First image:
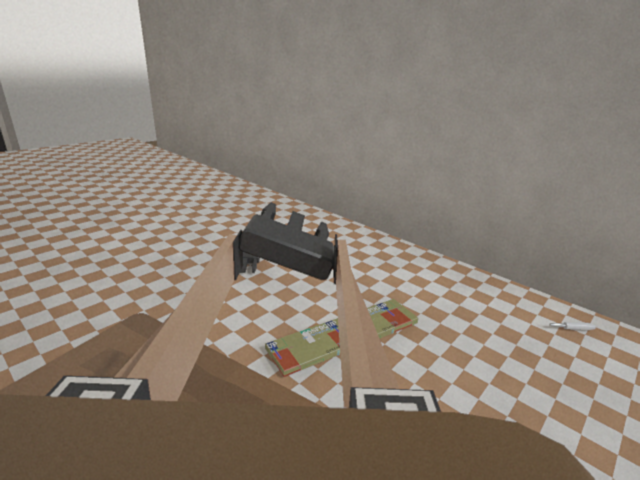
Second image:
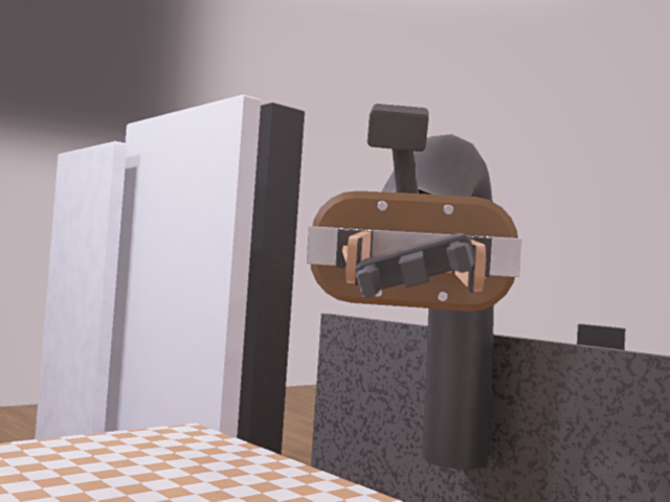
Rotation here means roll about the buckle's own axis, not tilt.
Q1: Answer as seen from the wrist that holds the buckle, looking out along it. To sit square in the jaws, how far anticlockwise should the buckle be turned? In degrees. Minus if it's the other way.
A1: +19

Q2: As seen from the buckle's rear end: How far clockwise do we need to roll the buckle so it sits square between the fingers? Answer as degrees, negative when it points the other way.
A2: -19

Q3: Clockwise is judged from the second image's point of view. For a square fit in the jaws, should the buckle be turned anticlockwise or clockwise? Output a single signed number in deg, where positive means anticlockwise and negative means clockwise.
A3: -19

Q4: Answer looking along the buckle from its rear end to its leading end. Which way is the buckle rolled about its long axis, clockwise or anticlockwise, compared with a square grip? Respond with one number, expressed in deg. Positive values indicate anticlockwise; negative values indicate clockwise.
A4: -19
